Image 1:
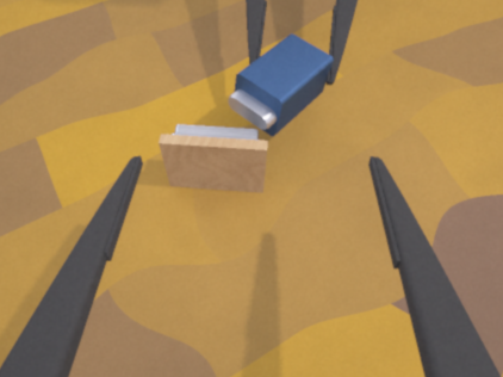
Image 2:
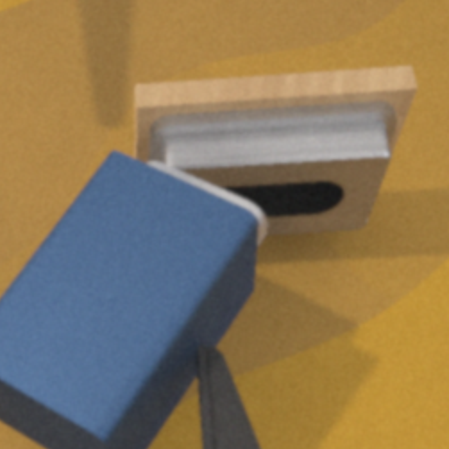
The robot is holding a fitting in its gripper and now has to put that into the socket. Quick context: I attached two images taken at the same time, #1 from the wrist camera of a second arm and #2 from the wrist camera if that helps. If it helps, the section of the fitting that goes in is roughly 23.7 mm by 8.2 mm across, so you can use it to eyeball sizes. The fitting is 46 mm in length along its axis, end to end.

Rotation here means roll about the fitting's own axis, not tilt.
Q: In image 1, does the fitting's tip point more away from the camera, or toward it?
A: toward
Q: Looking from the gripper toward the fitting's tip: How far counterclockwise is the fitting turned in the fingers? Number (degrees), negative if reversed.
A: 6
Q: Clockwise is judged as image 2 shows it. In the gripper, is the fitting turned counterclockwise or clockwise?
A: counterclockwise
